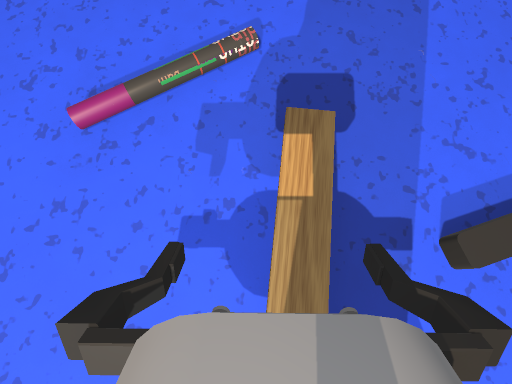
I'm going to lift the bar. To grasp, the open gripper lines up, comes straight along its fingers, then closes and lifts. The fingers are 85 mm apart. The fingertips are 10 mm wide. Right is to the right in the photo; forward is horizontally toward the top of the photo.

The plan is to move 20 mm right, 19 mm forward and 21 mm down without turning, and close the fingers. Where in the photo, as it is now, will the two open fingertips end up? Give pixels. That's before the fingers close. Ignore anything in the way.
(231, 220) and (382, 221)

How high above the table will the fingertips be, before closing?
18 mm

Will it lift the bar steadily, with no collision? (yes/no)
no

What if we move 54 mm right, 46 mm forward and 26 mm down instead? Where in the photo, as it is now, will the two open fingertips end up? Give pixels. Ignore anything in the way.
(288, 178) and (428, 179)

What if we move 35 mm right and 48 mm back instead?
(258, 366) and (461, 369)
